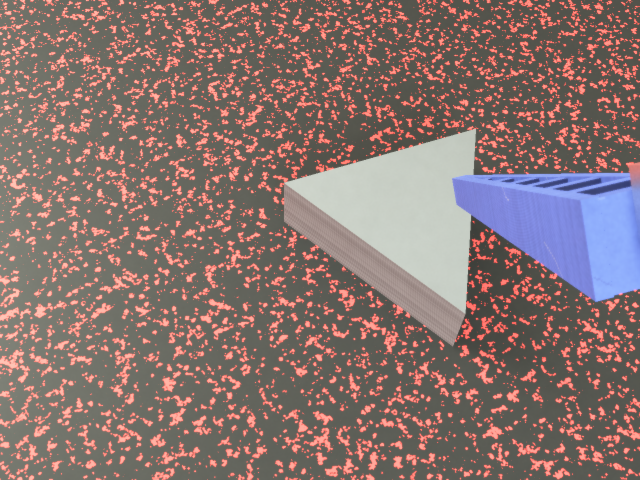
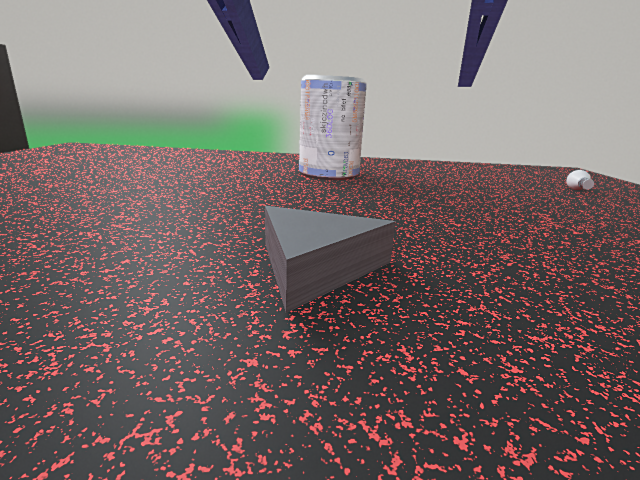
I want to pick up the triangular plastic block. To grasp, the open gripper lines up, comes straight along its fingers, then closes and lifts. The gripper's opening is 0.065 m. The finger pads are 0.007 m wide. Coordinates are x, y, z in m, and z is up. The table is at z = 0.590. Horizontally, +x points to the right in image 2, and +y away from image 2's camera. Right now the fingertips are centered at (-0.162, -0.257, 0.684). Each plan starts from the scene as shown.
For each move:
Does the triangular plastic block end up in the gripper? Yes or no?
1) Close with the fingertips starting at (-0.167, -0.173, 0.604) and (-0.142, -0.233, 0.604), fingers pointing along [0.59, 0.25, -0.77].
No
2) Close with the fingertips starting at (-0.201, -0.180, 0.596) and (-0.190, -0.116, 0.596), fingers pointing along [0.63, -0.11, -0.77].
No
